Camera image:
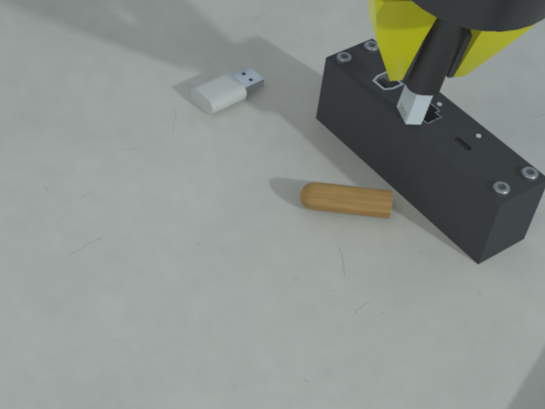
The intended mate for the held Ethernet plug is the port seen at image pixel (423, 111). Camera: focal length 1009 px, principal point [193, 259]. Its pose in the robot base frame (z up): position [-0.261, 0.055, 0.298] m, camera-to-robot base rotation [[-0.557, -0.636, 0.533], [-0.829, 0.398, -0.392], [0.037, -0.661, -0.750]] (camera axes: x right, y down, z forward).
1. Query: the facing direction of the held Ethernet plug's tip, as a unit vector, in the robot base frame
[0.01, 0.15, -0.99]
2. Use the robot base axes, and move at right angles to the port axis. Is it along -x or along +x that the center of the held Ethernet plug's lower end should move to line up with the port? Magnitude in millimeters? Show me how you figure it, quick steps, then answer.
Move right ≈ 5.4 mm, along [-0.78, -0.62, 0.00]
Move to the far side ≈ 10.0 mm, along [0.62, -0.78, 0.00]
x: 5.4 × -0.78 + 10.0 × 0.62 = 2.0 mm
Final answer: +x, 2.0 mm
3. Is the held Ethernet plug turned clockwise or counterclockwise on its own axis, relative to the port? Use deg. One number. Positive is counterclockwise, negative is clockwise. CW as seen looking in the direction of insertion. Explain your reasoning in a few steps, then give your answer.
Across its tip, its midline runs from [398, 115] to [418, 116]
Matched to the port, that would run from [400, 118] to [416, 113]
So it's rolled about 25° clockwise
Final answer: -25
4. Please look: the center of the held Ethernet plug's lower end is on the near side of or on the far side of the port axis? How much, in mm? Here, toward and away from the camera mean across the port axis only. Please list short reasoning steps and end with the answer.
Tip at [408, 115], port at [423, 111]
Gap along the axis ≈ 4.1 mm
Pushed straight in, it lands at [406, 123]
Its miss has a component of 15.6 px to the near side
Scale that way ≈ 1.56 px/mm
Offset = 15.6 / 1.56 = 10.0 mm
Final answer: near side, 10.0 mm
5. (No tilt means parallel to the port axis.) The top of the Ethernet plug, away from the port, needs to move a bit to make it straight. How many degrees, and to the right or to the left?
6° to the left
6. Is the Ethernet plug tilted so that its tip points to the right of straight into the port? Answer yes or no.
no
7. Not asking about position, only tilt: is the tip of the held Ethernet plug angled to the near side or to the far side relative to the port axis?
near side
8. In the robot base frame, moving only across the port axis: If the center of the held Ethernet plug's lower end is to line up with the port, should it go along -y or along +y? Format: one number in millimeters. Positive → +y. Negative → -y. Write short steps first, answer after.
Move right ≈ 5.4 mm, along [-0.78, -0.62, 0.00]
Move to the far side ≈ 10.0 mm, along [0.62, -0.78, 0.00]
y: 5.4 × -0.62 + 10.0 × -0.78 = -11.1 mm
Final answer: -11.1
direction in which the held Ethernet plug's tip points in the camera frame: [-0.17, 0.71, 0.68]
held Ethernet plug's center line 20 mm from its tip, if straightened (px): [418, 76]
